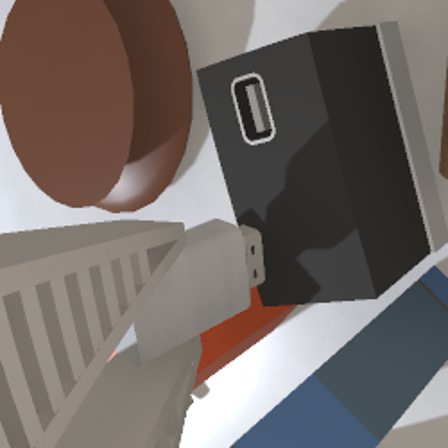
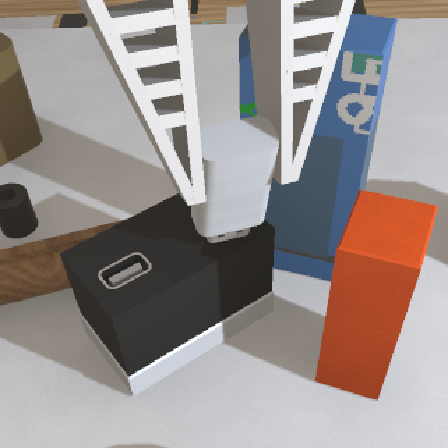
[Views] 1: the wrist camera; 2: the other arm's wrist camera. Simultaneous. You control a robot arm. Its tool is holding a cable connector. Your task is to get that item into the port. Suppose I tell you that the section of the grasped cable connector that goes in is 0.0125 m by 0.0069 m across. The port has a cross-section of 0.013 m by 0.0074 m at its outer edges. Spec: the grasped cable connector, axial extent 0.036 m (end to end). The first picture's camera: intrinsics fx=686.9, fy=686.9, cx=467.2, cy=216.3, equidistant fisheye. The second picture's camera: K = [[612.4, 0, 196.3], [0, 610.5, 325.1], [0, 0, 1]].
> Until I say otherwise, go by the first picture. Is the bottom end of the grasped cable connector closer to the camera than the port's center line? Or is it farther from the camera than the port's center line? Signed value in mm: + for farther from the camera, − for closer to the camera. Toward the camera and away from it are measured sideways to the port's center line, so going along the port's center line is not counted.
+12.0

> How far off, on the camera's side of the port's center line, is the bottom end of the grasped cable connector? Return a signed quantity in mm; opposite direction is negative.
-12.0

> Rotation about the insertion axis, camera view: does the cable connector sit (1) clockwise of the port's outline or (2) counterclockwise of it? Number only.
1

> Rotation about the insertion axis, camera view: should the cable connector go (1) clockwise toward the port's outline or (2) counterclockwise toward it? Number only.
2

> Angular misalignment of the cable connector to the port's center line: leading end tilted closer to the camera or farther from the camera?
closer
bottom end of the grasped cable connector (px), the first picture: x=253, y=253
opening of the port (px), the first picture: x=252, y=109
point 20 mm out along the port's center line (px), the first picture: x=187, y=127
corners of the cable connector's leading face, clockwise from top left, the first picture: x=240, y=222, x=261, y=230, x=266, y=283, x=245, y=274
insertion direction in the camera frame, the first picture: [0.35, -0.29, 0.89]
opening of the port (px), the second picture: x=124, y=270
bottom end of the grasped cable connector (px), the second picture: x=225, y=230
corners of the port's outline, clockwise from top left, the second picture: x=98, y=273, x=137, y=252, x=151, y=267, x=111, y=289
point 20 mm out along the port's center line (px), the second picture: x=112, y=218
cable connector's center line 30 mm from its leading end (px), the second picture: x=234, y=155
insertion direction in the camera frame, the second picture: [0.07, 0.60, 0.80]
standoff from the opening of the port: 3.5 mm
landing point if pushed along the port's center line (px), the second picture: x=226, y=239
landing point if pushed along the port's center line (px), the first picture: x=262, y=248

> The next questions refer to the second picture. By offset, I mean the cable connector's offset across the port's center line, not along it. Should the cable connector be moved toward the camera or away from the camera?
toward the camera

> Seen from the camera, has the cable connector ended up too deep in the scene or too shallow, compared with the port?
Too deep
